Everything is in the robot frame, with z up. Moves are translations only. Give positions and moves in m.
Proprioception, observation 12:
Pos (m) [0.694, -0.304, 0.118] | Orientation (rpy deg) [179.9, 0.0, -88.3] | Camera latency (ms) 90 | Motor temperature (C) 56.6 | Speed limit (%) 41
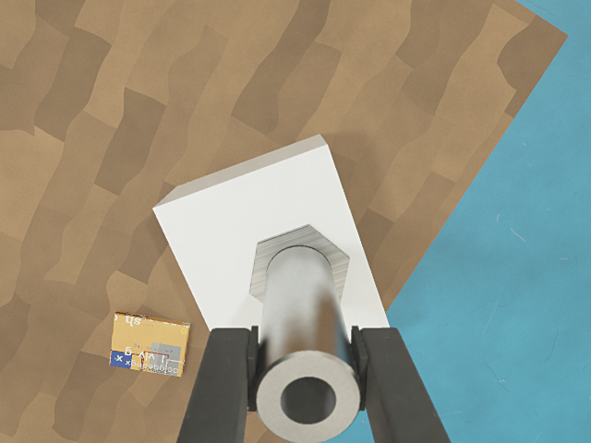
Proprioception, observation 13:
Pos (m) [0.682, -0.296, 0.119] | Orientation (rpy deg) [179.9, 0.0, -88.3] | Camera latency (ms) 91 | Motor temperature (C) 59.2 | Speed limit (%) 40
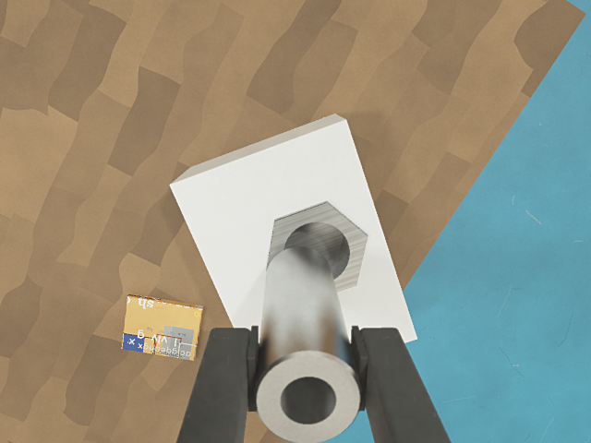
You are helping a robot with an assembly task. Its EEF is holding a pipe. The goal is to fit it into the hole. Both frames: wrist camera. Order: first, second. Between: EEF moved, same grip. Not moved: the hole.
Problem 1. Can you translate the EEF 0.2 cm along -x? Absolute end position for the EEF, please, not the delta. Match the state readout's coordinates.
[0.680, -0.296, 0.119]
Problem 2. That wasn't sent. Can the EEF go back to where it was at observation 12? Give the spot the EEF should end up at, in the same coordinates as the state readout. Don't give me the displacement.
[0.694, -0.304, 0.118]
